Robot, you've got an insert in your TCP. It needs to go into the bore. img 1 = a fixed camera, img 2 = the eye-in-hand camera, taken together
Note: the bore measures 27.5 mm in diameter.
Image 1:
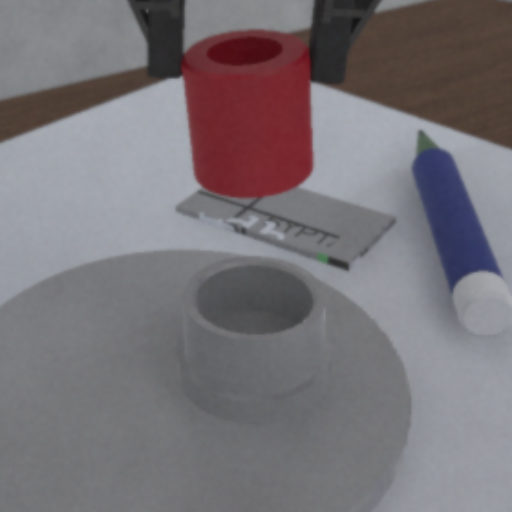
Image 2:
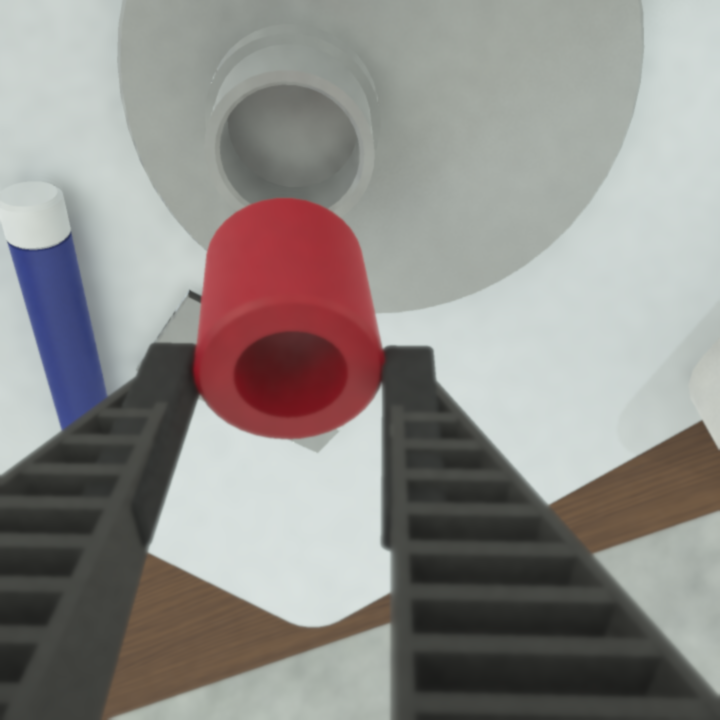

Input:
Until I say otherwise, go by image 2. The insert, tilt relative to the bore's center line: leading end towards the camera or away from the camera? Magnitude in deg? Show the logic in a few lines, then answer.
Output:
Leading end at (285, 269)
20 mm back along its center line: (289, 341)
If it were straight, that would be at (278, 342)
The difference has a component of 1.8 px towards the camera
At about 5.25 px/mm, that's 1.8 / 5.25 = 0.3 mm
Its back end leans asin(0.3 / 20) = 1° that way, so its leading end points away from the camera
Final answer: away, 1°
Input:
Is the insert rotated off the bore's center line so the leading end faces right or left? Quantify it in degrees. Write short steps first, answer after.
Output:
Leading end at (285, 269)
20 mm back along its center line: (289, 341)
If it were straight, that would be at (278, 342)
The difference has a component of 10.4 px right
At about 6.76 px/mm, that's 10.4 / 6.76 = 1.5 mm
Its back end leans asin(1.5 / 20) = 4° that way, so its leading end points left
Final answer: left, 4°
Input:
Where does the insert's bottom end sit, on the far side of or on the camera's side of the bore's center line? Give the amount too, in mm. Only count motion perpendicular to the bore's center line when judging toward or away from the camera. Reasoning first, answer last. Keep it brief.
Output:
Image 2: leading end at (285, 269), bore at (290, 156)
Image 1: leading end at (253, 167), bore at (254, 295)
Let g be the gap along the axis, d the offset away from image 2's camera, and s the offset to the right in image 2
s ≈ 1.2 mm
In image 2 it looks 18.5 mm out along the axis: 0.41 g + 0.91 d - 0.01 s = 18.5
In image 1 it looks 28.3 mm out along the axis: 0.81 g + 0.58 d + 0.05 s = 28.3
Solving: g = 30.0 mm, d = 6.8 mm
Final answer: far side, 6.8 mm
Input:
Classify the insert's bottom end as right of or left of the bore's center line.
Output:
right
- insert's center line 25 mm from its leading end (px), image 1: (245, 63)
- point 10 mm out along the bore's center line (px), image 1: (254, 259)
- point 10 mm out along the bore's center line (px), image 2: (287, 179)
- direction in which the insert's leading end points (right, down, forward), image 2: [-0.11, -0.63, 0.77]
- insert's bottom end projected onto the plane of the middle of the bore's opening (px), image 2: (292, 189)
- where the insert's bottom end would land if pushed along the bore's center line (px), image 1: (251, 278)
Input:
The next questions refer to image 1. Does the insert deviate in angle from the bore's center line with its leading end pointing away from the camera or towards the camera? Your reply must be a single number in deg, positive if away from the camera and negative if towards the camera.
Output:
1
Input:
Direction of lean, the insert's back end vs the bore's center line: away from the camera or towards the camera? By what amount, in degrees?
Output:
towards, 1°
